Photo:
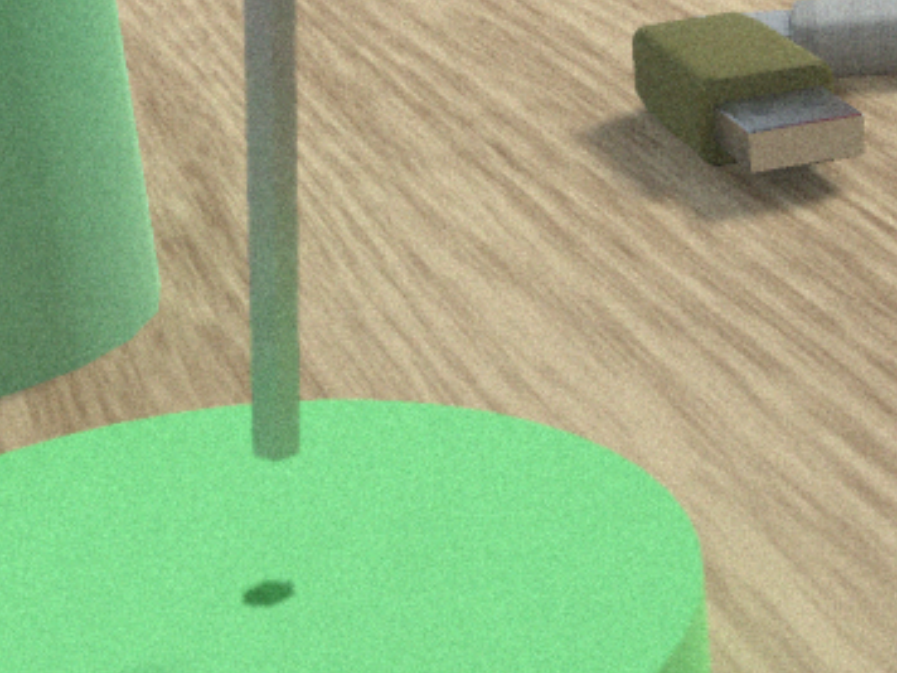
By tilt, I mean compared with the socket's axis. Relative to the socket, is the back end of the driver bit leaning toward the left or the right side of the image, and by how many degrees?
Toward the right side, 6 degrees
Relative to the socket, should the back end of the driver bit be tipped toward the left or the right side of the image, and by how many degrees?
Toward the left side, 6 degrees
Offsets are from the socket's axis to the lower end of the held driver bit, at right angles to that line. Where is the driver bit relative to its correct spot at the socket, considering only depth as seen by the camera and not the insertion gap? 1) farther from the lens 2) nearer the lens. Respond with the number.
2
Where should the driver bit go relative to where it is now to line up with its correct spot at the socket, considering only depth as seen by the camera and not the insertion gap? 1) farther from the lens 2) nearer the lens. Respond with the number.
1
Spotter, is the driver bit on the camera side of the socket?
Yes
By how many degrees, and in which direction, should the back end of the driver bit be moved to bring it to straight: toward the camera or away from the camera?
8°, away from the camera
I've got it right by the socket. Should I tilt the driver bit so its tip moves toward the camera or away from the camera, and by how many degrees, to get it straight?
Tip toward the camera, 8°
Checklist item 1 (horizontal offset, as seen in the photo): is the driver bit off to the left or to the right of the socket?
Right
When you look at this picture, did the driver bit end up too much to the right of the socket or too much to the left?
right
